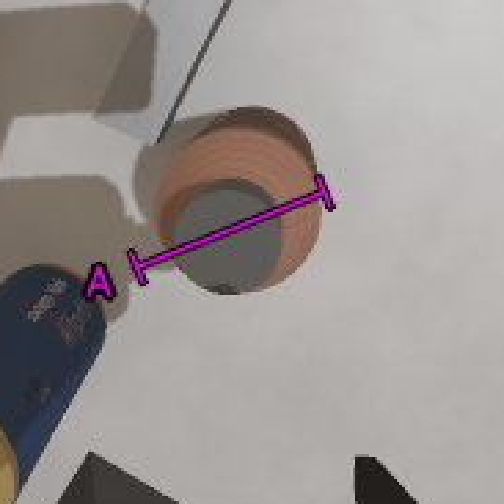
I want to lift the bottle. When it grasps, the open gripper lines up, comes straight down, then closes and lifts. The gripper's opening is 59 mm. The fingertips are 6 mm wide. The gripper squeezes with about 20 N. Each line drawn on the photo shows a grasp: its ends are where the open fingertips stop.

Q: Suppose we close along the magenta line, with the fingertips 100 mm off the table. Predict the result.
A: It's held firmly, and lifts cleanly.
